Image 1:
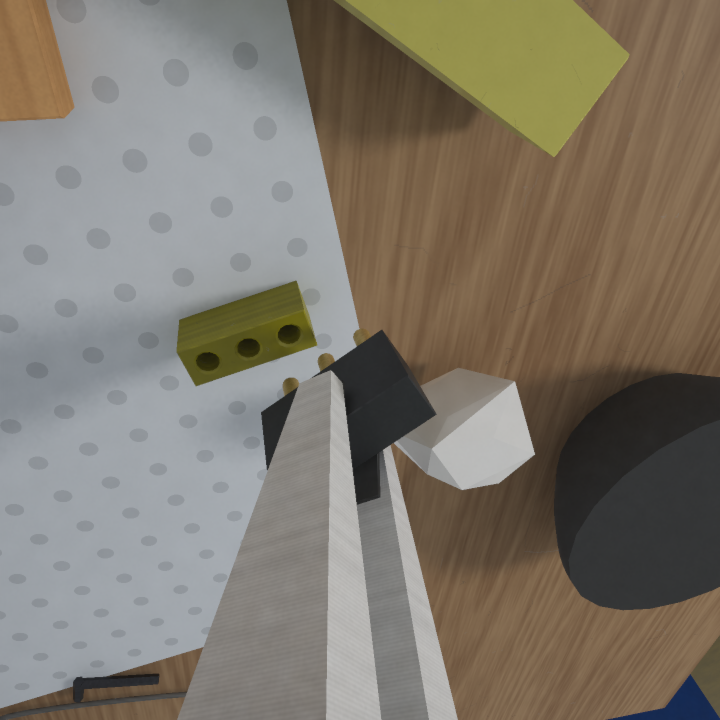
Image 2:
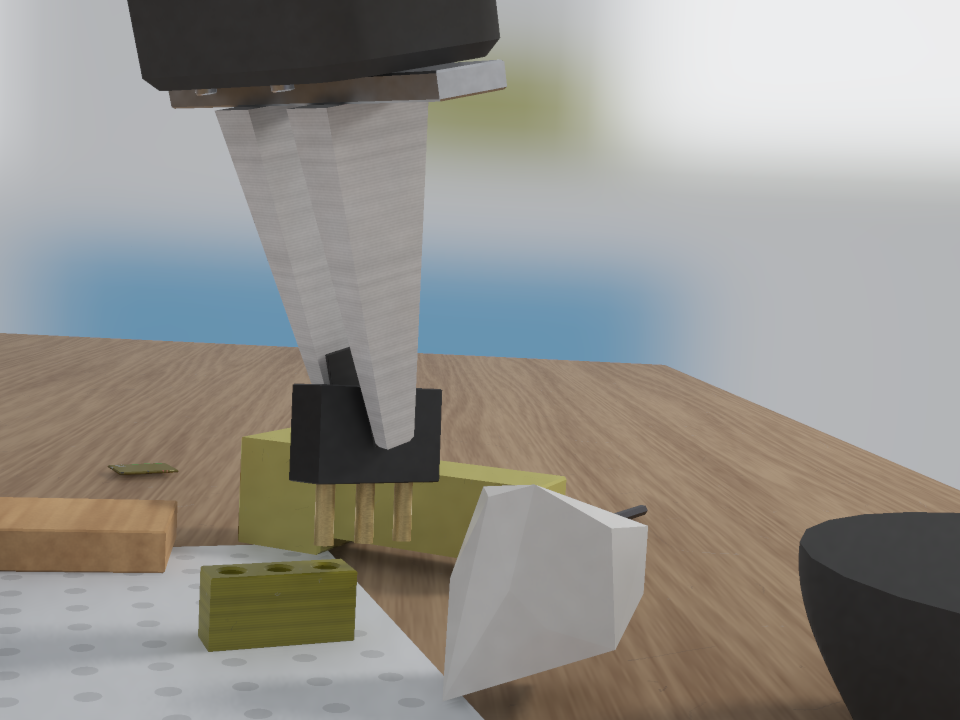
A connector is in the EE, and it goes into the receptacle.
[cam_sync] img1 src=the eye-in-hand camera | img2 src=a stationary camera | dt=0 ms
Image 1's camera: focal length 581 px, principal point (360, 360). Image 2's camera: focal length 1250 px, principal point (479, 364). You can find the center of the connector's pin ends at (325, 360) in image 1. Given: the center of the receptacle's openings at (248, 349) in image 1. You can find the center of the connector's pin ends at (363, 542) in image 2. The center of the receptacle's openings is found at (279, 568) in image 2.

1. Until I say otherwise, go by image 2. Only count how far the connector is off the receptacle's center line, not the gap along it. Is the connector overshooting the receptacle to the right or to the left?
right

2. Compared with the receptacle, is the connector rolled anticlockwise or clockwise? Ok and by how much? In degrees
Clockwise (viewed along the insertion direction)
17 degrees anticlockwise

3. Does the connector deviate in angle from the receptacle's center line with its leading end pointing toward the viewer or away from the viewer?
toward

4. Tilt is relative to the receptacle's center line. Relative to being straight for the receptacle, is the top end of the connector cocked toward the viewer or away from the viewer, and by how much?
Away from the viewer, 7°

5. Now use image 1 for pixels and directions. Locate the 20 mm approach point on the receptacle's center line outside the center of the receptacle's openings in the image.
(252, 392)

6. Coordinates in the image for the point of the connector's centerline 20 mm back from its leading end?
(338, 397)

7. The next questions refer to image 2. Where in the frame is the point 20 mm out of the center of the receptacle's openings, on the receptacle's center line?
(282, 489)

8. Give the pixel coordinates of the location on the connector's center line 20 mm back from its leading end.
(366, 463)

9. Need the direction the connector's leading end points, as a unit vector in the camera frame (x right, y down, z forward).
[-0.03, 1.00, -0.03]

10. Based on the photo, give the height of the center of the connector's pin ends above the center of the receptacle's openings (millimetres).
7.2

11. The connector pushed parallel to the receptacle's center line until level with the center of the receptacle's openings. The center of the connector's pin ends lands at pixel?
(362, 570)

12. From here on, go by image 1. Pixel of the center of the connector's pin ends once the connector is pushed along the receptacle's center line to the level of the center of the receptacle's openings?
(321, 346)

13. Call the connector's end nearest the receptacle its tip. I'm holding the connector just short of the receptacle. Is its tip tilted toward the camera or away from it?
Away from the camera.
